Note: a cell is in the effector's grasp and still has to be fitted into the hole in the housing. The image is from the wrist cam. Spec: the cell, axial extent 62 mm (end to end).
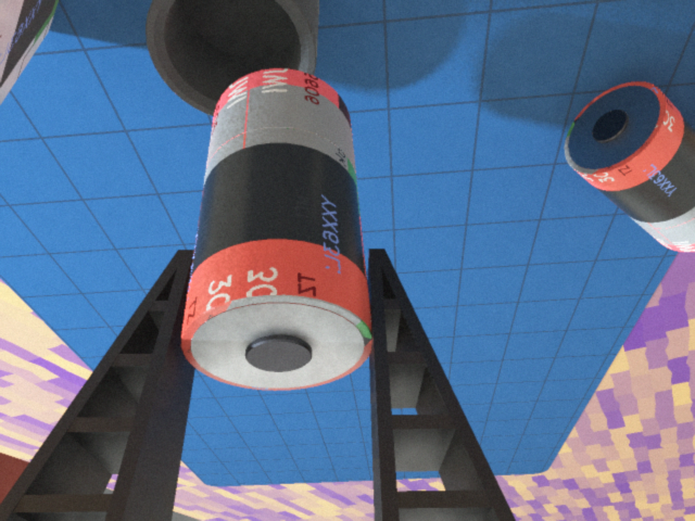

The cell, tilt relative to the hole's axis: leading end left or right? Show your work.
Leading end at [283, 128]
50 mm back along its center line: [280, 298]
If it were straight, that would be at [265, 297]
The difference has a component of 14.5 px right
At about 5.41 px/mm, that's 14.5 / 5.41 = 2.7 mm
Its tail end leans asin(2.7 / 50) = 3° that way, so its leading end points left
Answer: left
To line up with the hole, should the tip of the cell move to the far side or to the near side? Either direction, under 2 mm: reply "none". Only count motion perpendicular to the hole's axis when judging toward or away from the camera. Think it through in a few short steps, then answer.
Leading end at [283, 128], hole at [232, 53]
Gap along the axis ≈ 19.0 mm
Pushed straight in, it lands at [288, 83]
Its miss has a component of 16.7 px to the far side
Scale that way ≈ 3.42 px/mm
Offset = 16.7 / 3.42 = 4.9 mm
Answer: near side
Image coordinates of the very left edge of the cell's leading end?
[214, 116]
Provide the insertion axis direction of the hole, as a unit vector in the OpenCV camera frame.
[-0.01, -0.78, 0.62]
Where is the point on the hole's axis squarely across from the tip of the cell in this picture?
[222, 97]
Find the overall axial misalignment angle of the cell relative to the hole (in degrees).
3°
